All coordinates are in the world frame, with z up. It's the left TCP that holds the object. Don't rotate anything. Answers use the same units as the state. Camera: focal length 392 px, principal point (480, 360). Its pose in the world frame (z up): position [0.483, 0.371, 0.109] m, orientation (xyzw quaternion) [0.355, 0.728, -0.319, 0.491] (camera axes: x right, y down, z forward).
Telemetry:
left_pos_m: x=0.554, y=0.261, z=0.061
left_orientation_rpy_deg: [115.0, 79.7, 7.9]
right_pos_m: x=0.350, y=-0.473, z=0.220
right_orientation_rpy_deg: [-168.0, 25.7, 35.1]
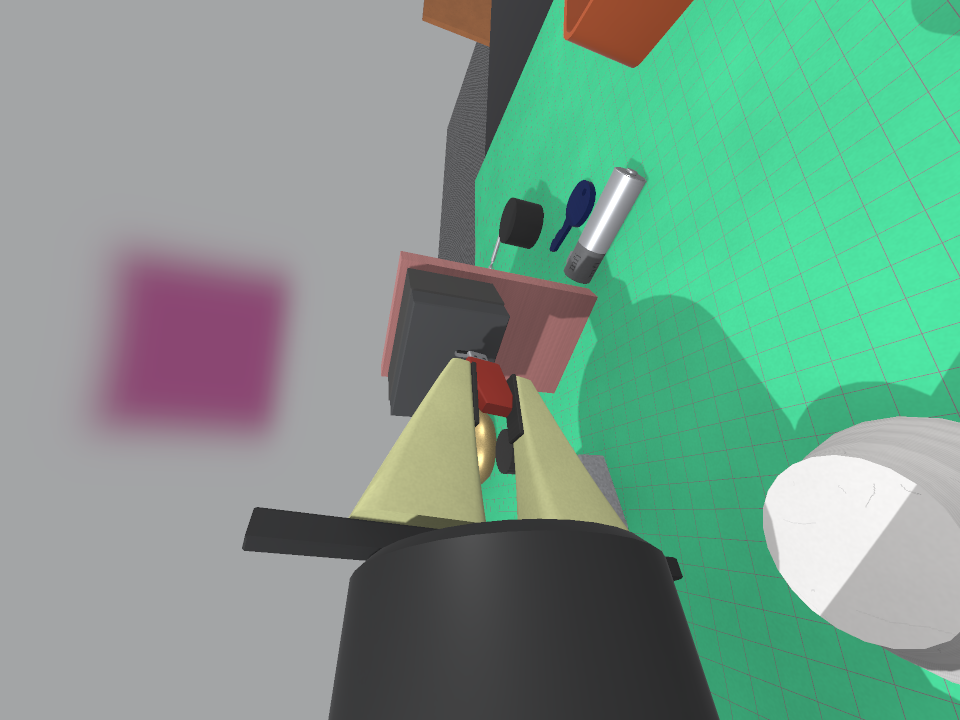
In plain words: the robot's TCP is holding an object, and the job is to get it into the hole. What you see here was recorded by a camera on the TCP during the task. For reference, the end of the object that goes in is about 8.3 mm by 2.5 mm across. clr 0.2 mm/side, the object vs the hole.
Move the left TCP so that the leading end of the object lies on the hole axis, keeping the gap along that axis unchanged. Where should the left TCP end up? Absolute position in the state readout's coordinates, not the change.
x=0.554, y=0.261, z=0.065
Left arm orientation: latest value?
[115.0, 79.7, 7.9]
